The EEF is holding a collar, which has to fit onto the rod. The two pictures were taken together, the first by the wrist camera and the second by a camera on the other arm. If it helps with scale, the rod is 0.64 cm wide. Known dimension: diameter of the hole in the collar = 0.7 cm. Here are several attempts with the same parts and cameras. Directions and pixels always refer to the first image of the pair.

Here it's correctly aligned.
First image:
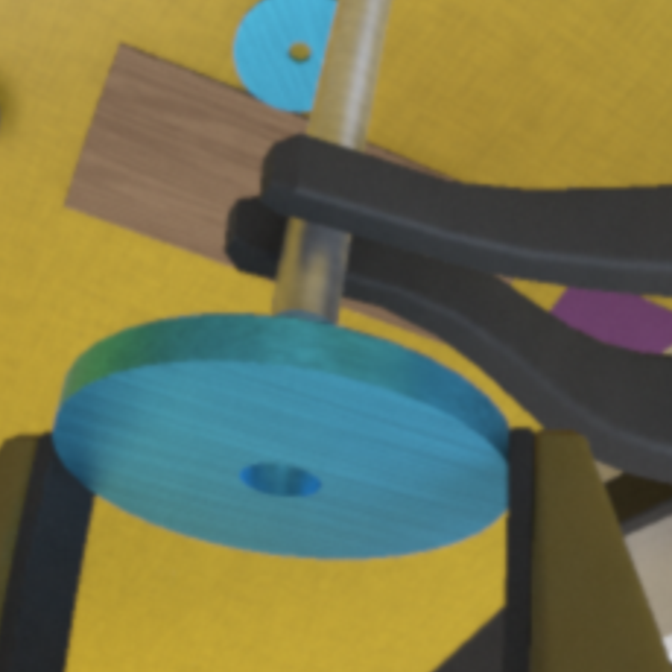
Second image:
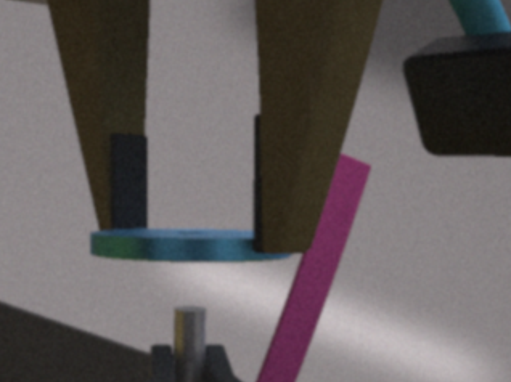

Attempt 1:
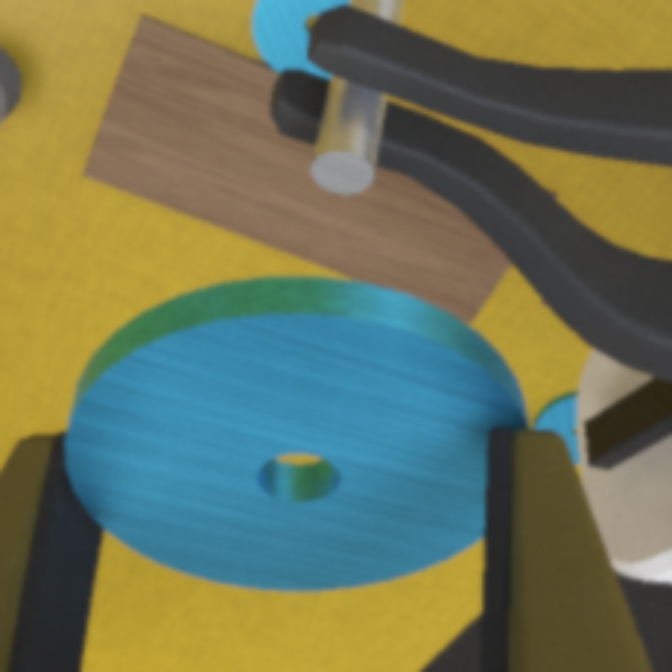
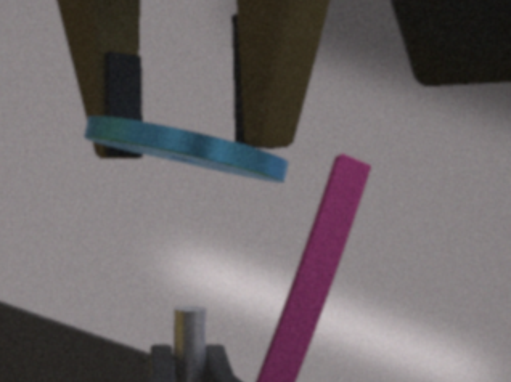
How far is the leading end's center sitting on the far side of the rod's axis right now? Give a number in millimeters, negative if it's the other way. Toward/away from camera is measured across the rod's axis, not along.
+1.5

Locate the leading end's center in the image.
[298, 440]

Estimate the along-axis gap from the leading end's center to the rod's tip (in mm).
29.0 mm

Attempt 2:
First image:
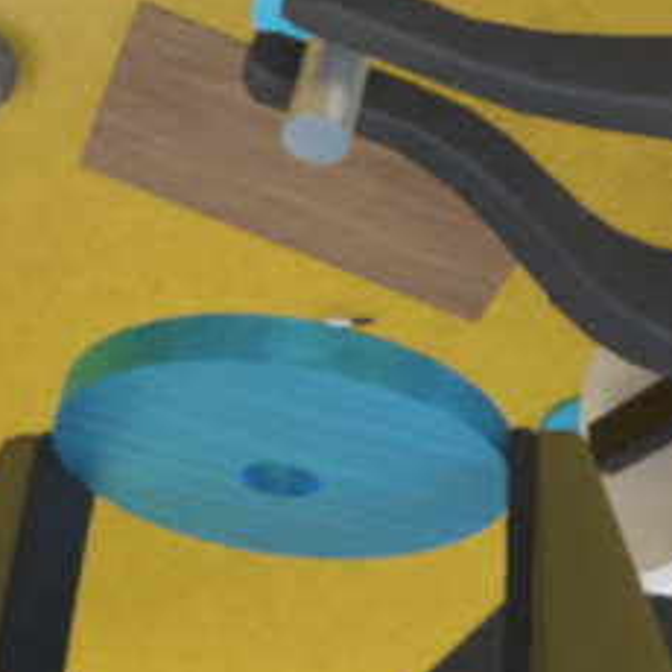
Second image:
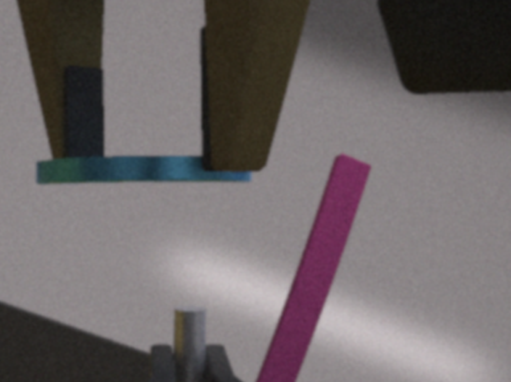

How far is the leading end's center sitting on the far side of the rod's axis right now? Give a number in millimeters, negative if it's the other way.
+10.3

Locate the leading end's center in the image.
[286, 437]

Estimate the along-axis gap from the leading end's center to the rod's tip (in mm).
24.5 mm

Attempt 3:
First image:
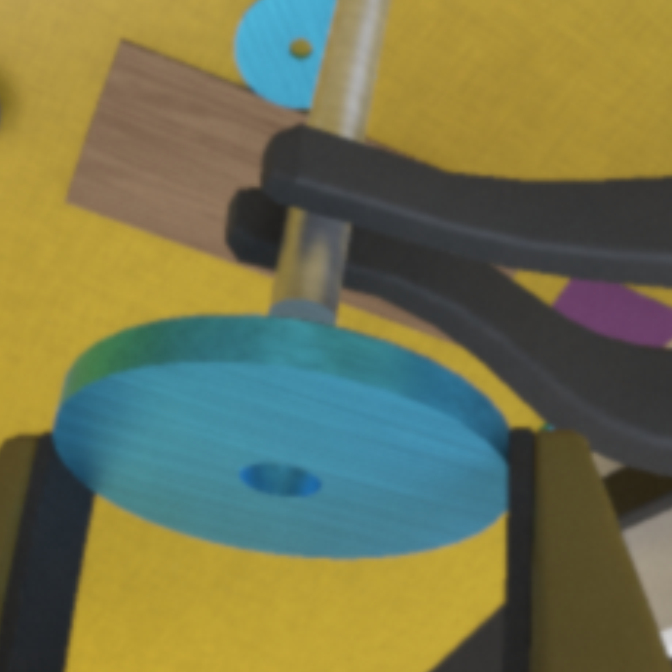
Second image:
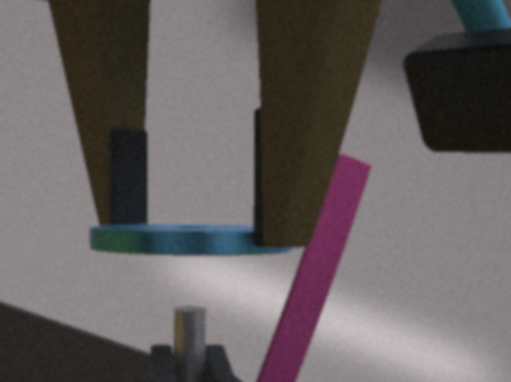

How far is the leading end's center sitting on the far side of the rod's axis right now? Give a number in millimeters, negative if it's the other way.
+0.1

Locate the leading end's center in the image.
[286, 437]

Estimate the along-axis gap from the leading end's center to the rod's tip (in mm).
12.0 mm

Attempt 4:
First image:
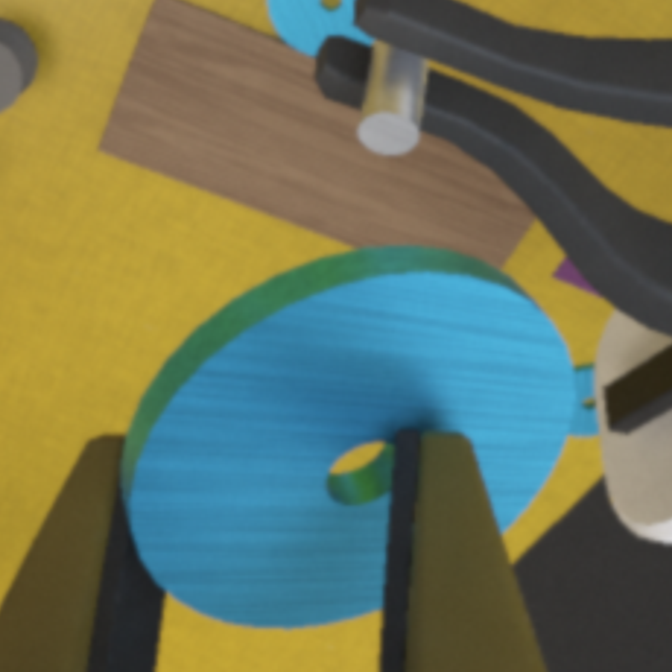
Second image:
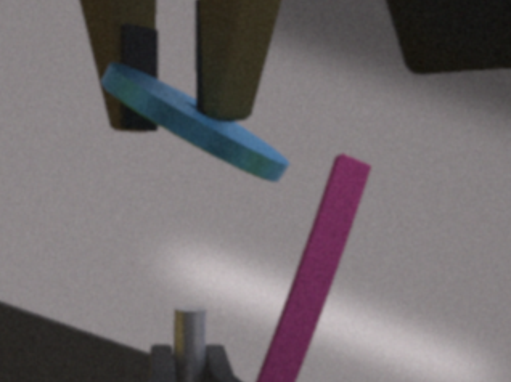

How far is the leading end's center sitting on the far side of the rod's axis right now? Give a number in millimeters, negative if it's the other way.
0.0

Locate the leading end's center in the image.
[348, 442]

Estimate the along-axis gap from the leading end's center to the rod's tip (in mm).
35.1 mm
